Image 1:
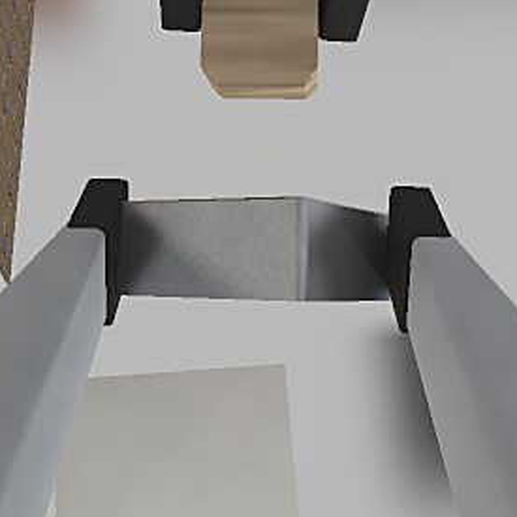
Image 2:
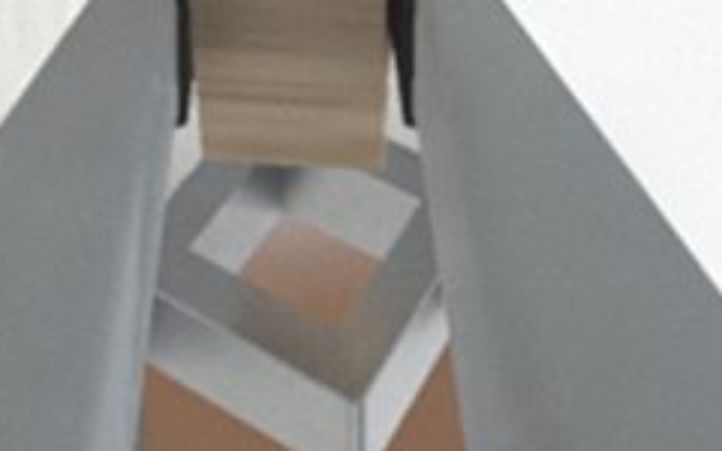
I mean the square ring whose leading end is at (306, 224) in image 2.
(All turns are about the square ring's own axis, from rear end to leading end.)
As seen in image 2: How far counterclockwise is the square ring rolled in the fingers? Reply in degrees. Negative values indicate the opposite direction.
-30.2
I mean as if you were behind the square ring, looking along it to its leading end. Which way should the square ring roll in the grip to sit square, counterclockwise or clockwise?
Clockwise
